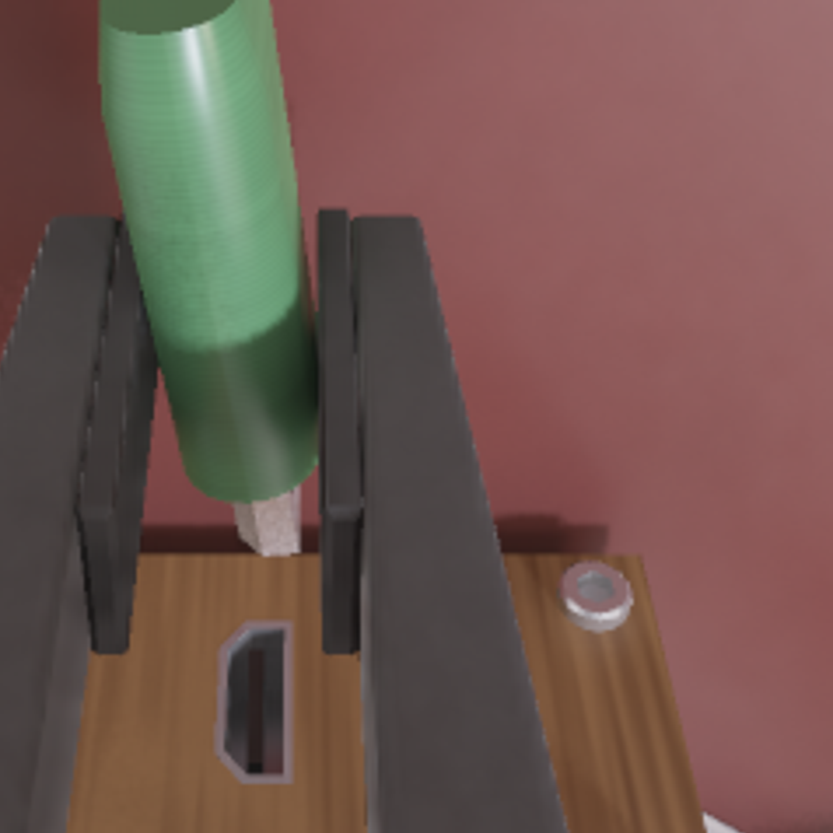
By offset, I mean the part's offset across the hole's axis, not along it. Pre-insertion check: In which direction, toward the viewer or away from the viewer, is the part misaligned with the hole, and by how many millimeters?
Away from the viewer, 1 mm
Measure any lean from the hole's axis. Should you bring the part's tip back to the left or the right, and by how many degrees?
The left, 7°
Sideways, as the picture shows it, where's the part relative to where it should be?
Too far right
